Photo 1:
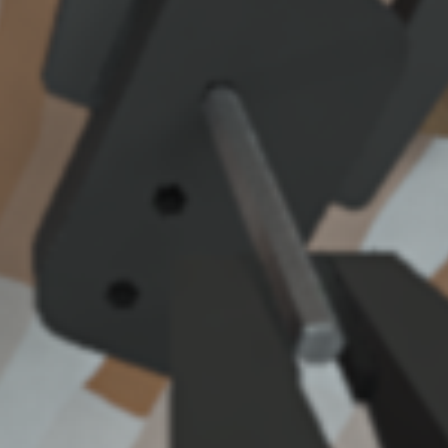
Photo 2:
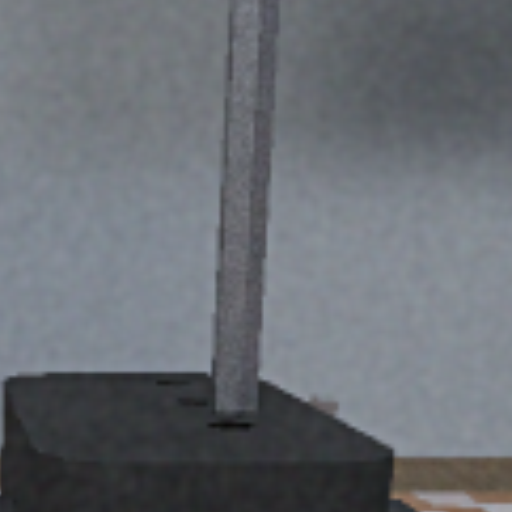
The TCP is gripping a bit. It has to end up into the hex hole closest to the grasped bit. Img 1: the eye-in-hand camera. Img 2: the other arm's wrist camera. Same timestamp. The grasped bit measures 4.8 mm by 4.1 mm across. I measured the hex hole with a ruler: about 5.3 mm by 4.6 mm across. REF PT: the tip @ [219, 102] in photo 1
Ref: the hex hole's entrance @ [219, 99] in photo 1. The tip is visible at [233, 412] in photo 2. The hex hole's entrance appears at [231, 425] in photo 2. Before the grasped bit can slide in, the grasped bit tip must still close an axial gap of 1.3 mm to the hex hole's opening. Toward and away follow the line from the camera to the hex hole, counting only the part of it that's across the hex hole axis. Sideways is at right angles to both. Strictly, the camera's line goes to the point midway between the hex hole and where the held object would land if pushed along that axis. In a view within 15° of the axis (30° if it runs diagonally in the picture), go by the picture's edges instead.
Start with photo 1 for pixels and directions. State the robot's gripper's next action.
It's lined up and straight, so slide it straight in.
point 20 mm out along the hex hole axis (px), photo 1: [242, 154]
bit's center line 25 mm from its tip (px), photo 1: [249, 174]
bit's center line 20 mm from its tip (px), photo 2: [243, 208]
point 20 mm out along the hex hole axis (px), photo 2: [242, 221]
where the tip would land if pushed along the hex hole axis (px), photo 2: [232, 425]
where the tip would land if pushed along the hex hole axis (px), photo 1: [218, 98]
